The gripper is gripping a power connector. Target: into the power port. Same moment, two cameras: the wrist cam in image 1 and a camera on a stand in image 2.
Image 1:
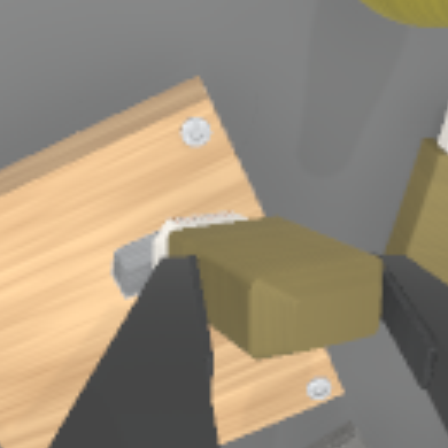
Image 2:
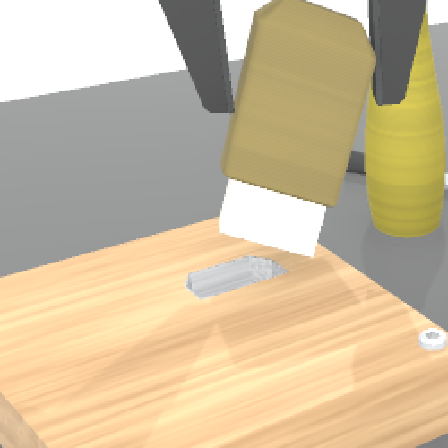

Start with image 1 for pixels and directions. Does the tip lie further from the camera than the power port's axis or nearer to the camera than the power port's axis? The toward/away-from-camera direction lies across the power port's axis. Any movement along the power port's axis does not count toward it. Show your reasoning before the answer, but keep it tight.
Image 1: tip at (199, 240), power port at (159, 258)
Image 2: tip at (264, 238), power port at (232, 275)
Let g be the gap along the axis, d the offset away from image 1's camera, and s the offset to the right in image 1
s ≈ 9.7 mm
In image 1 it looks -3.1 mm out along the axis: 0.45 g + 0.89 d - 0.05 s = -3.1
In image 2 it looks 8.0 mm out along the axis: 0.89 g - 0.46 d + 0.07 s = 8.0
Solving: g = 5.3 mm, d = -5.6 mm
=> nearer
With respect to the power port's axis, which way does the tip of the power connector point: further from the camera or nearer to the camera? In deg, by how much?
further, 7°
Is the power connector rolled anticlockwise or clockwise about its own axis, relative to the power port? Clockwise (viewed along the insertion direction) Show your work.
Across its tip, its midline runs from (199, 214) to (199, 265)
Matched to the power port, that would run from (188, 219) to (210, 261)
So it's rolled about 27° clockwise
=> clockwise
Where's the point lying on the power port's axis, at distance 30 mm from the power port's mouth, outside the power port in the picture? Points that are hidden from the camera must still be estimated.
(165, 325)
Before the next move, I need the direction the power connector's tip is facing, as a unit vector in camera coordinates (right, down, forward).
[-0.36, -0.12, 0.93]
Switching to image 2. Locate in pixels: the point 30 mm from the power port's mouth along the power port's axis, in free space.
(216, 153)
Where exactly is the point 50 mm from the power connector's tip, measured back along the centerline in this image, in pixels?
(317, 27)
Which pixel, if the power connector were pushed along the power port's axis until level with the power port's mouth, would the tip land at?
(266, 259)
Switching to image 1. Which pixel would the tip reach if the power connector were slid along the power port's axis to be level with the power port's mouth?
(197, 230)
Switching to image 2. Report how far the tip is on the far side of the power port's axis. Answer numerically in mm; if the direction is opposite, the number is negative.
7.1
